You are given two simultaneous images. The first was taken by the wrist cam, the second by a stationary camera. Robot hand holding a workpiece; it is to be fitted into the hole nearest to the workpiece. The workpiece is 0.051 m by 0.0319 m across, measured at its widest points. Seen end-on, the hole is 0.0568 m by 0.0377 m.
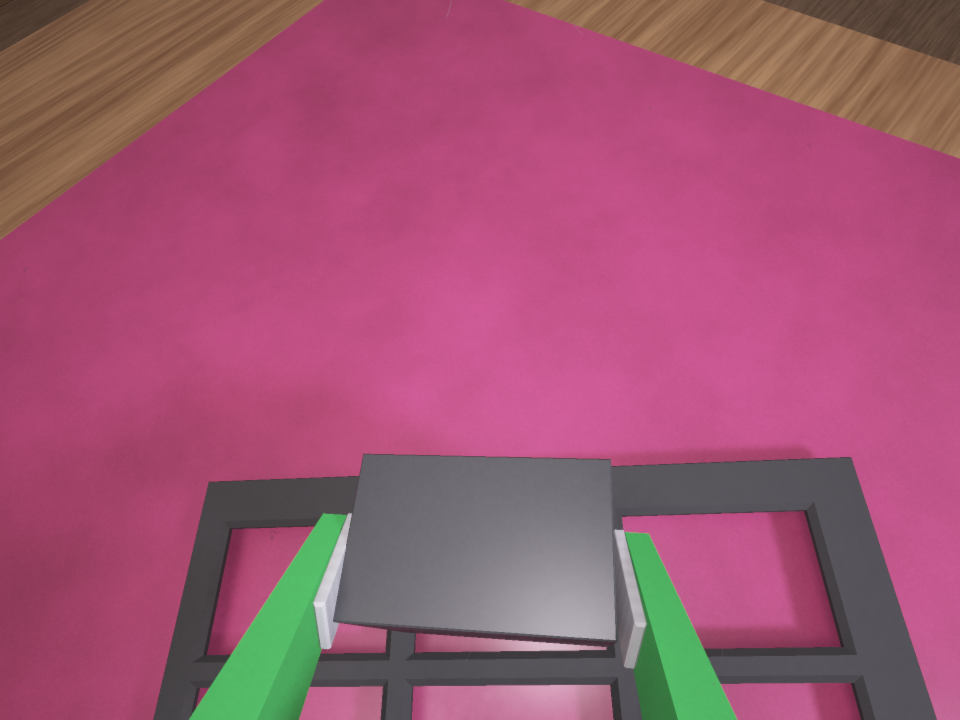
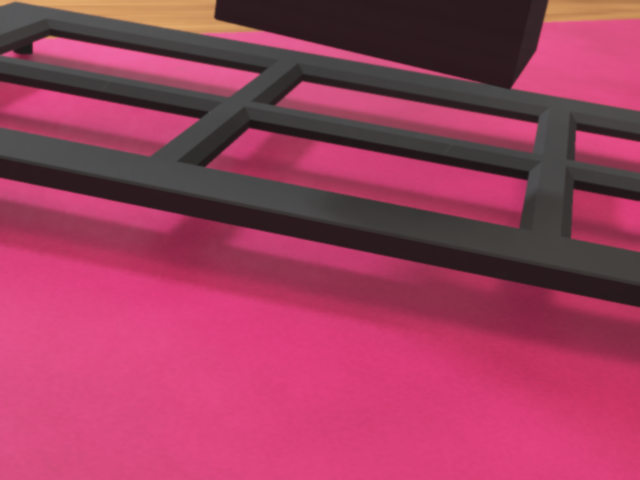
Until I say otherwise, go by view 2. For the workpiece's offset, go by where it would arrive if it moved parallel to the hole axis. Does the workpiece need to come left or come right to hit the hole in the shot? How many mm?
Right, 1.5 mm

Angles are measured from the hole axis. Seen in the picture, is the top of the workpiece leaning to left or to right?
right

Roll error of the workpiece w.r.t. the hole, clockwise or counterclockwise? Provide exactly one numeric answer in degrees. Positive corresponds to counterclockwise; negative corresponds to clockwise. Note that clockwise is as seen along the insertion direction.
-4

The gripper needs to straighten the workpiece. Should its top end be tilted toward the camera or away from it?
away

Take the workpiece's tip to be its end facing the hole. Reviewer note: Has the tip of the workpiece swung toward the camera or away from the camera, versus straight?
The tip has swung 2° away from the camera.

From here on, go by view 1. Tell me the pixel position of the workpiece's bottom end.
(506, 572)

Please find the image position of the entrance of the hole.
(507, 581)

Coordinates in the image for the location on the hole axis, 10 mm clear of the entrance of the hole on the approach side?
(504, 577)

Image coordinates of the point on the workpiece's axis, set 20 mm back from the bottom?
(496, 561)

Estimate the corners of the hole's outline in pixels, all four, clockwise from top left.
(418, 520), (594, 515), (607, 650), (412, 652)

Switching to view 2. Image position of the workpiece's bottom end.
(382, 36)

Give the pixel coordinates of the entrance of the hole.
(371, 161)

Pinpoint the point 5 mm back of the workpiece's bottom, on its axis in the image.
(387, 8)

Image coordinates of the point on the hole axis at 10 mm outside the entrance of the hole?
(379, 108)

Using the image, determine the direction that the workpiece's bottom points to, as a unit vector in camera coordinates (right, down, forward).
[-0.16, 0.91, 0.39]

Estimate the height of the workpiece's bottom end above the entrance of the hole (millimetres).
22.8

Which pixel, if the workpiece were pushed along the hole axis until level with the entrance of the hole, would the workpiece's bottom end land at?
(363, 159)

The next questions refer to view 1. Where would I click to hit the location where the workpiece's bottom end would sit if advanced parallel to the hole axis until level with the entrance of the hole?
(511, 581)
